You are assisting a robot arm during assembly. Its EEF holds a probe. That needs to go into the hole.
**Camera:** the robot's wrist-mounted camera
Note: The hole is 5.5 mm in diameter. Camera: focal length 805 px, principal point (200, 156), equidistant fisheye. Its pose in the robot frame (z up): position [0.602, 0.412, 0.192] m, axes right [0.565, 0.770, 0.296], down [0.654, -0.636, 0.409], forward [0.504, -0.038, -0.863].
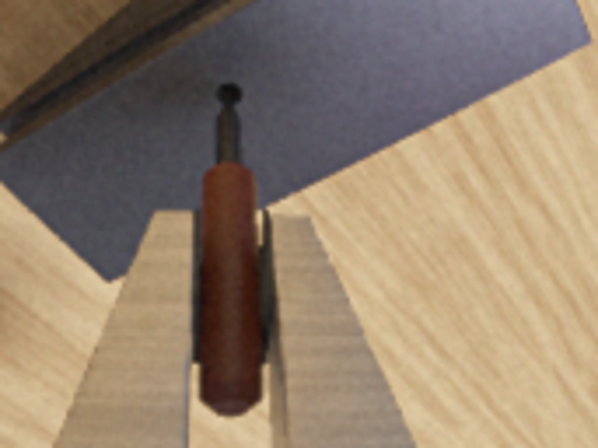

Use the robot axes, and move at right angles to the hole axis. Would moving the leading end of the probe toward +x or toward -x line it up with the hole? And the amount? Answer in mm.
0.8 mm +x
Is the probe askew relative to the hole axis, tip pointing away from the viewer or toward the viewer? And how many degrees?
6 degrees toward
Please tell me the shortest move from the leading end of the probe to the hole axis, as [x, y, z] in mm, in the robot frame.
[0.8, -0.1, -0.1]
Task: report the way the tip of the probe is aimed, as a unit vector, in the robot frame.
[-0.08, 0.43, -0.90]
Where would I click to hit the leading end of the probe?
(227, 97)
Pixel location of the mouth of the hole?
(229, 94)
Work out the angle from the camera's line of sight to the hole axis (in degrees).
34
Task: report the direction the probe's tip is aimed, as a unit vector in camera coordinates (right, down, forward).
[0.02, -0.69, 0.72]
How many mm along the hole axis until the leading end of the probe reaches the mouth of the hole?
2.4 mm
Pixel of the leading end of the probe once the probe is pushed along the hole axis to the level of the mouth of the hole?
(227, 90)
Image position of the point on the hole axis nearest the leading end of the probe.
(229, 100)
